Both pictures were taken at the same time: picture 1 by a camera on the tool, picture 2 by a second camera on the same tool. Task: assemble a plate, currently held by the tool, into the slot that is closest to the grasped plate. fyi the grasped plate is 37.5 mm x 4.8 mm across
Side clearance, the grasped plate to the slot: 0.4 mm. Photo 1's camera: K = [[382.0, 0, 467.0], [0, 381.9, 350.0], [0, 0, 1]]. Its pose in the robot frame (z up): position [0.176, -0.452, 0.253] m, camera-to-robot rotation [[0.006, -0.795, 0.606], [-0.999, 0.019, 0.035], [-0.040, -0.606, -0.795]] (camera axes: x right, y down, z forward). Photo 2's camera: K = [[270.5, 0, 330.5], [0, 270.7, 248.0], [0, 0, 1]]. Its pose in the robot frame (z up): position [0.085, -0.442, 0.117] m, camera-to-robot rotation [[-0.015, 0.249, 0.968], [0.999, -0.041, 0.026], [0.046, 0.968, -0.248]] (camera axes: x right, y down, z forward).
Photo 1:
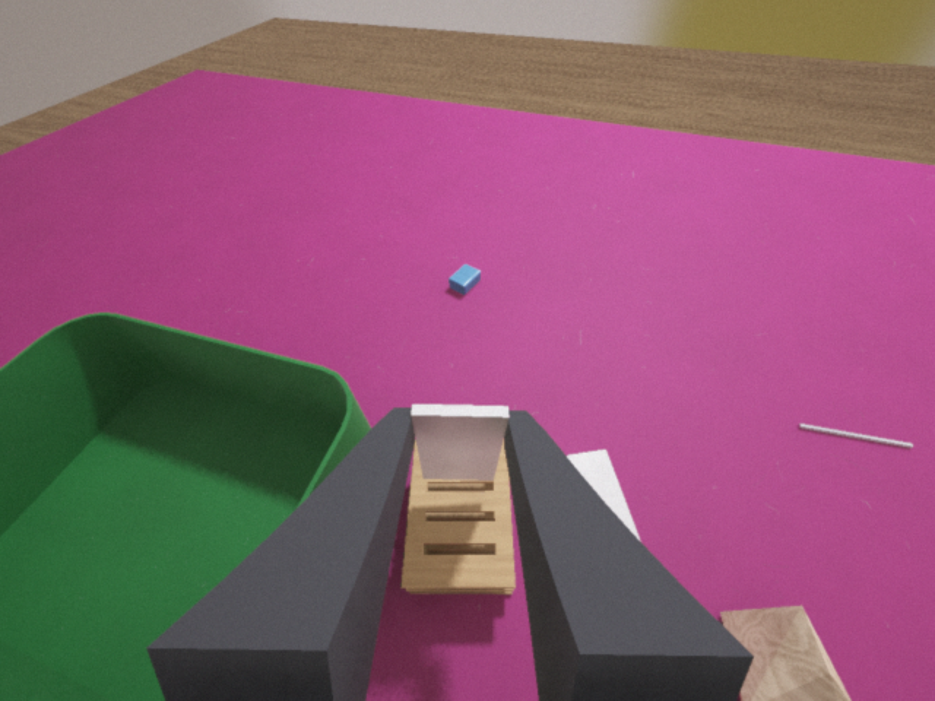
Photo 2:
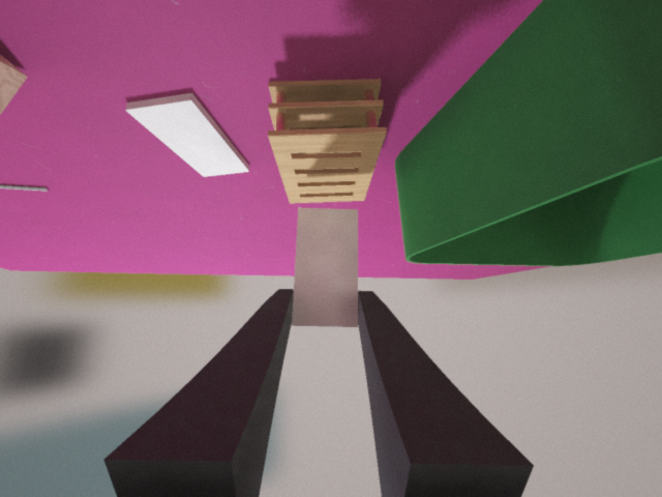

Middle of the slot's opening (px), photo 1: [460, 486]
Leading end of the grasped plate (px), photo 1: [458, 475]
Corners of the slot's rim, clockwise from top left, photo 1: [427, 481], [493, 481], [493, 491], [426, 491]
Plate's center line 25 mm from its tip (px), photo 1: [459, 457]
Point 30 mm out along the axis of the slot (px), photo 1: [457, 467]
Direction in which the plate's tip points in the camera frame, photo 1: [-0.03, 0.61, 0.79]
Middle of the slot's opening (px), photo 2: [326, 183]
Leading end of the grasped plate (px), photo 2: [327, 209]
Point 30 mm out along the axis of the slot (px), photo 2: [328, 227]
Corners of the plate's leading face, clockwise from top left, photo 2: [298, 207], [357, 209], [356, 212], [298, 210]
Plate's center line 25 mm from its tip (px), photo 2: [326, 247]
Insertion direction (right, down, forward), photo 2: [-0.05, -0.97, 0.25]
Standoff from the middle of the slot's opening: 18.3 mm
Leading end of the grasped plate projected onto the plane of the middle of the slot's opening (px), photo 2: [326, 183]
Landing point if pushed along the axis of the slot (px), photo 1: [460, 486]
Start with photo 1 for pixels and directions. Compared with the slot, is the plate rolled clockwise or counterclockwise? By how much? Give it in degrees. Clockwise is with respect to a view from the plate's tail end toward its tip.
0°
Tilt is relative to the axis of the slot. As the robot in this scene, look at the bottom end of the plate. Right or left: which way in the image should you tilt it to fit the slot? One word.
right
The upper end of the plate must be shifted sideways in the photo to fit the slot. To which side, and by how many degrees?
Left, 4°
